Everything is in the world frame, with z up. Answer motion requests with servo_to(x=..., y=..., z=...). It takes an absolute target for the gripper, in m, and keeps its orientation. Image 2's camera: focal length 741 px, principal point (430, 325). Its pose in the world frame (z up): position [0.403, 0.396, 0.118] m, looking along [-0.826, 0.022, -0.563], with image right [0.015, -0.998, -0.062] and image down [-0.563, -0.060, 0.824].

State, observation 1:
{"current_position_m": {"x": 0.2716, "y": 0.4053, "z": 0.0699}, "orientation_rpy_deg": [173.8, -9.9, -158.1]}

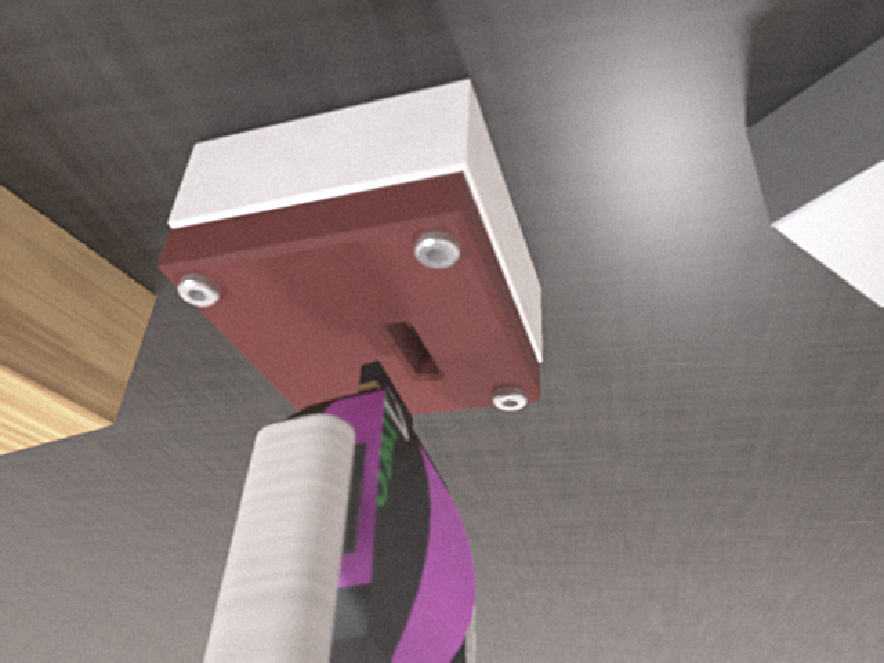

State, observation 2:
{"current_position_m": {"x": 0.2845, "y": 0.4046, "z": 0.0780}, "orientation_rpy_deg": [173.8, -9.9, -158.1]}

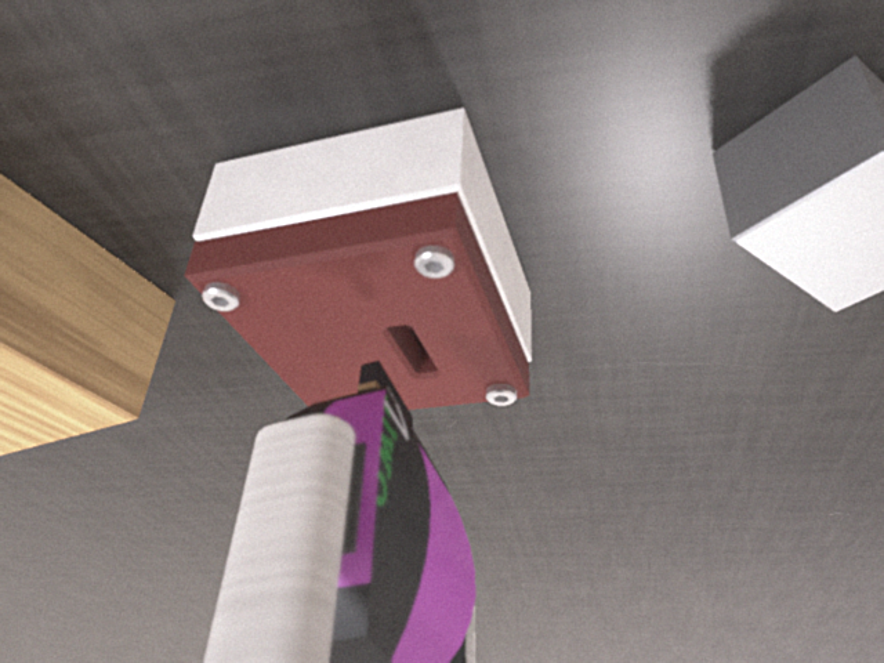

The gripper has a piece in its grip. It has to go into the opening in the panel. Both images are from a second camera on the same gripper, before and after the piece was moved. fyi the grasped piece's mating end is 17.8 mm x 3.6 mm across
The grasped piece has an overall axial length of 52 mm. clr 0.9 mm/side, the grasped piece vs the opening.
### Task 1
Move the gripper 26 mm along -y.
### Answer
servo_to(x=0.2845, y=0.3786, z=0.0780)
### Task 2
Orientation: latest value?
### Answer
[173.8, -9.9, -158.1]
